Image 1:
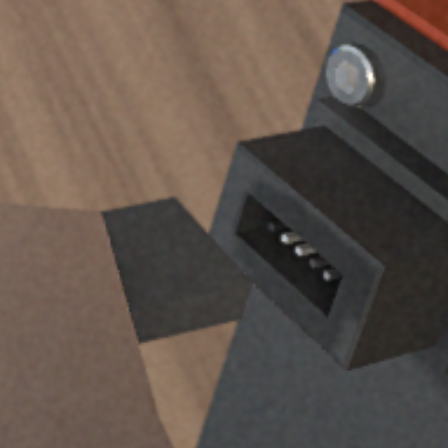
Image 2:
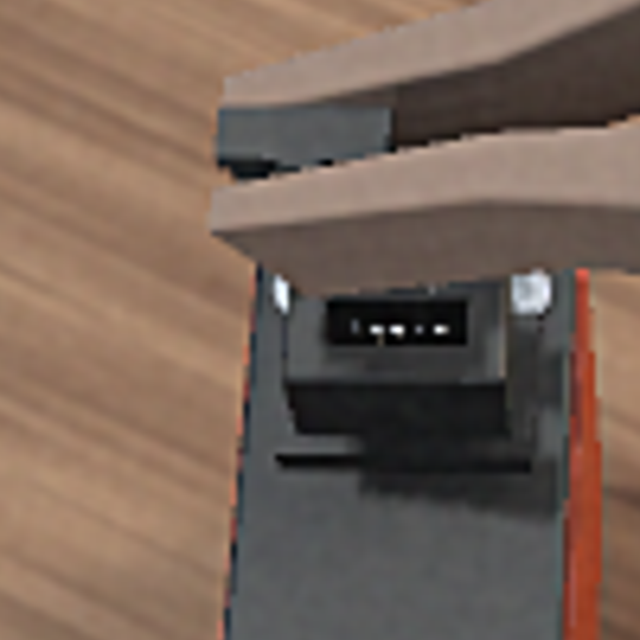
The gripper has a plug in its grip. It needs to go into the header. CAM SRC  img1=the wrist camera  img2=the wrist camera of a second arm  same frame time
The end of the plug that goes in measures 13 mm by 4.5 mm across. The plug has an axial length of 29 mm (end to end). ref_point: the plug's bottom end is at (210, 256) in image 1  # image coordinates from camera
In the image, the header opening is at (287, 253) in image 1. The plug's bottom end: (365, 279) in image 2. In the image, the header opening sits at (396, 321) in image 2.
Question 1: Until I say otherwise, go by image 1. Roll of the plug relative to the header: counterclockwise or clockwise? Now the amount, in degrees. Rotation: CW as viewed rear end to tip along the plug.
Clockwise, 3°
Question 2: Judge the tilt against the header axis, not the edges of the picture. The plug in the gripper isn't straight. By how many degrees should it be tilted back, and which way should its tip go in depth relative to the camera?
6°, tip away from the camera
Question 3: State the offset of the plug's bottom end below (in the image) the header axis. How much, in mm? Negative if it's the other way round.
-1
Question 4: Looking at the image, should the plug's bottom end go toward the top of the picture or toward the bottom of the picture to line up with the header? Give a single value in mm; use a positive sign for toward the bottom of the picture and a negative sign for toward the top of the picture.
1
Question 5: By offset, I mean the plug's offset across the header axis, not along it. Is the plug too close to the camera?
No.
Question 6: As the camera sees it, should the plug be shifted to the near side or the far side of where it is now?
the near side
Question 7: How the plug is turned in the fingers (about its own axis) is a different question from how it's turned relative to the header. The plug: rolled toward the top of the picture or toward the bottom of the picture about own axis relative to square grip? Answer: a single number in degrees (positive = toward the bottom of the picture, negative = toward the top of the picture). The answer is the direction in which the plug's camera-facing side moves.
1
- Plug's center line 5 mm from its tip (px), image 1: (167, 265)
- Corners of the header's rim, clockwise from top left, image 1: (248, 192), (343, 275), (327, 317), (235, 233)
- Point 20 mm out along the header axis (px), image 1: (128, 290)
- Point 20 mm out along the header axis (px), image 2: (375, 215)
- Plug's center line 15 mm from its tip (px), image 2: (334, 207)
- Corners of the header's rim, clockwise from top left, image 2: (326, 296), (469, 298), (466, 346), (322, 343)
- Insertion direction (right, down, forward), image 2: [-0.03, 0.43, 0.90]
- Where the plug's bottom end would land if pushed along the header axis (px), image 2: (374, 321)
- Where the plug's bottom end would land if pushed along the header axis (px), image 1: (273, 241)
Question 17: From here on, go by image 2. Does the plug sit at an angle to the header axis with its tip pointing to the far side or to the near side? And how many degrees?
Far side, 3°
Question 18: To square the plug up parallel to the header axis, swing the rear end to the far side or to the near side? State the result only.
Far side
